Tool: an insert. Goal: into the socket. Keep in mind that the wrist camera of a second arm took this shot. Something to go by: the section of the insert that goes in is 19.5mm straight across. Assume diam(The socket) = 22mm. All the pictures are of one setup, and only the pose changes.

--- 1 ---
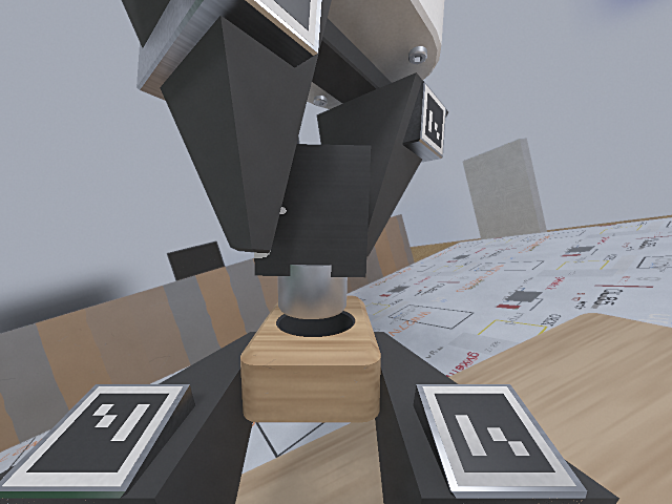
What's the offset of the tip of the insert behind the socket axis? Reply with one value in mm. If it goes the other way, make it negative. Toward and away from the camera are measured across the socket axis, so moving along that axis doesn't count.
-1.7

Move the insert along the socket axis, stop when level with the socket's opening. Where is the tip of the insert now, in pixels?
(312, 322)

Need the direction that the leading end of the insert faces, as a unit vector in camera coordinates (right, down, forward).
[-0.02, 0.99, 0.16]

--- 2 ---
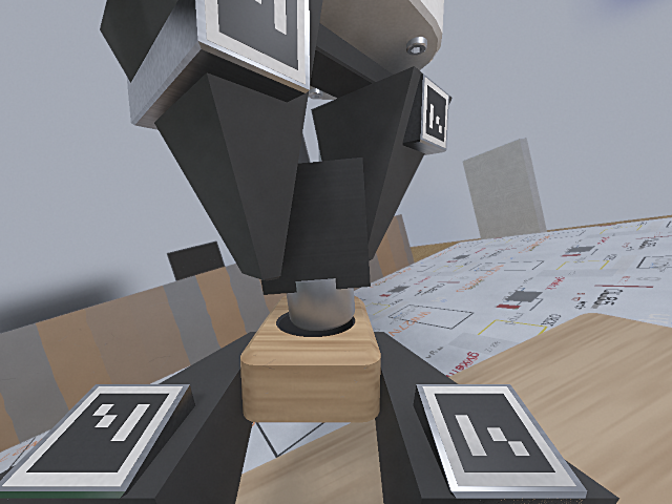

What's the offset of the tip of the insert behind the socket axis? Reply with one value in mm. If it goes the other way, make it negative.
0.4

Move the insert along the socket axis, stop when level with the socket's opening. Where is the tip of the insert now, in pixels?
(322, 319)

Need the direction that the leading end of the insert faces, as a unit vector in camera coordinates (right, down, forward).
[0.09, 0.97, 0.24]

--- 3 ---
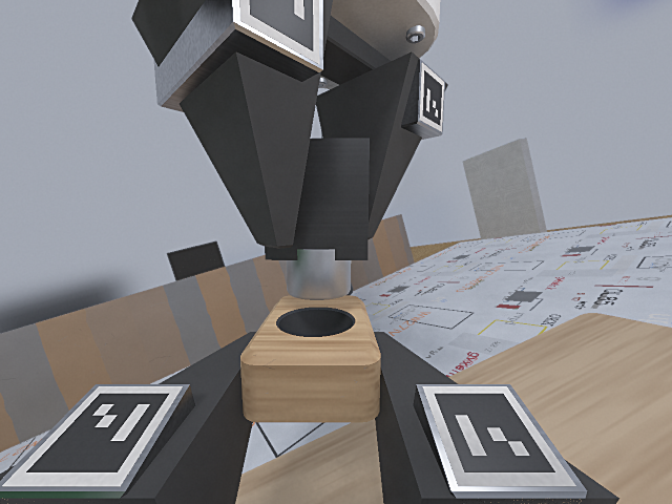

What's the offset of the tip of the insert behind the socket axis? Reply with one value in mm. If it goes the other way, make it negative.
3.7

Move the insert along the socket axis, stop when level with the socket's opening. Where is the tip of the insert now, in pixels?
(319, 315)

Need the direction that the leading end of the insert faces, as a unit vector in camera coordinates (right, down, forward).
[0.00, 0.99, 0.13]

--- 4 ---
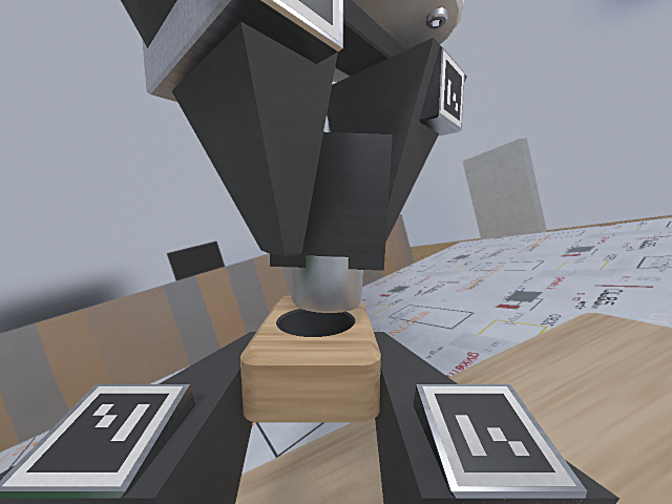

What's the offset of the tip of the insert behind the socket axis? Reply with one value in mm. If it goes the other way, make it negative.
-4.0

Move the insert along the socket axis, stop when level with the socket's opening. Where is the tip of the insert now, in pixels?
(326, 324)

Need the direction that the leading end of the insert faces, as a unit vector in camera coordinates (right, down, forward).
[-0.04, 0.99, 0.13]

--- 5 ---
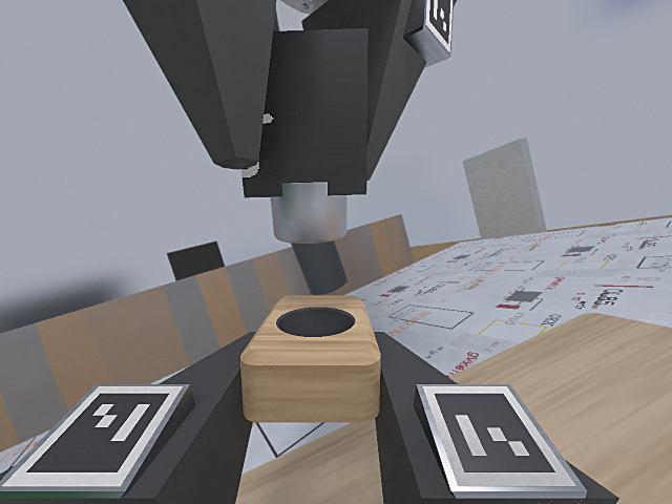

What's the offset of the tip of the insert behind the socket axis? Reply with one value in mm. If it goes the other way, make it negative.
-4.3

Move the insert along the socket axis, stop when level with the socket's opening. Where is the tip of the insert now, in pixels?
(312, 325)

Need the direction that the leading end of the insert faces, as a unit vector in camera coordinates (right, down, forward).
[0.03, 0.96, 0.28]

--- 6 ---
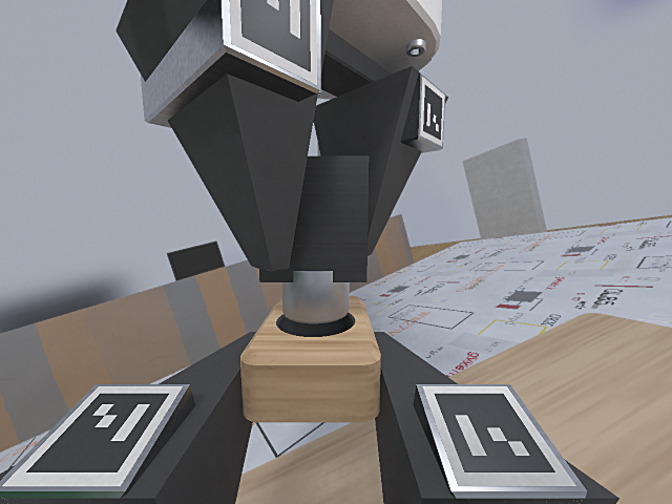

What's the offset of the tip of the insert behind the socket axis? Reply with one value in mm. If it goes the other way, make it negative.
0.0

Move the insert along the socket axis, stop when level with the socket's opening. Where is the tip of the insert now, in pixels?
(316, 319)

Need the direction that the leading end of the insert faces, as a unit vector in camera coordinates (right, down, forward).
[0.00, 0.99, 0.13]
